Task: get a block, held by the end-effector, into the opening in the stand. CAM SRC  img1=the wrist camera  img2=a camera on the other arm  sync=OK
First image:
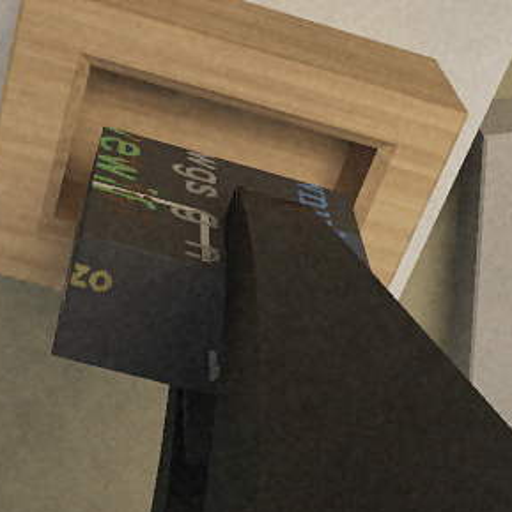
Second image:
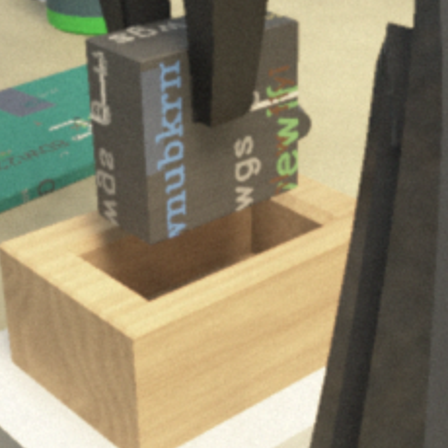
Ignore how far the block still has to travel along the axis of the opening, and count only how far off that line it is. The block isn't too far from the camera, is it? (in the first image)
Yes, it is.
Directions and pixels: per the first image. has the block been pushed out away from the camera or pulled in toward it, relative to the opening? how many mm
pushed out away from the camera, 1.0 mm
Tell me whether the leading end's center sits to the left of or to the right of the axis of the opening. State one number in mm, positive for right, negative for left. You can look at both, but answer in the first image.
-0.4
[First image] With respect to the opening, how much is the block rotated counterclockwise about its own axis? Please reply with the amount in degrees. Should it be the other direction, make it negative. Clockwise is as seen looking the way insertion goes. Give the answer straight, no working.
0
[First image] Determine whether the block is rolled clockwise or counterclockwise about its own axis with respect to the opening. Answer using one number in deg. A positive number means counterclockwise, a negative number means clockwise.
0
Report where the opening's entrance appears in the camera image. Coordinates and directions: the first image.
(212, 188)
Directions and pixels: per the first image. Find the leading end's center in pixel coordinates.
(210, 212)
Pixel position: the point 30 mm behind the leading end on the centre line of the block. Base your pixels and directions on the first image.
(213, 316)
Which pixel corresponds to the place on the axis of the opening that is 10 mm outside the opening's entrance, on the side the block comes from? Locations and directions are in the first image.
(213, 217)
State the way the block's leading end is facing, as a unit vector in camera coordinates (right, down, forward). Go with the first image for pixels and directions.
[0.02, -0.57, 0.82]
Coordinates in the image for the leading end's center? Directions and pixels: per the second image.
(201, 201)
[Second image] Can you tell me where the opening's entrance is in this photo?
(205, 232)
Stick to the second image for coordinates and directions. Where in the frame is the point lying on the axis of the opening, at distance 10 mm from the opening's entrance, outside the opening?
(204, 185)
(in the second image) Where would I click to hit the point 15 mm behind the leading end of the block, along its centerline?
(198, 129)
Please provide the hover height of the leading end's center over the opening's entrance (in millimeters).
6.1 mm
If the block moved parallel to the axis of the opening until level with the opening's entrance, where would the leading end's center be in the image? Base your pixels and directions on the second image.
(202, 230)
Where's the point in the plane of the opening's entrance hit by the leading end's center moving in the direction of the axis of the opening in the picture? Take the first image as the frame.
(209, 195)
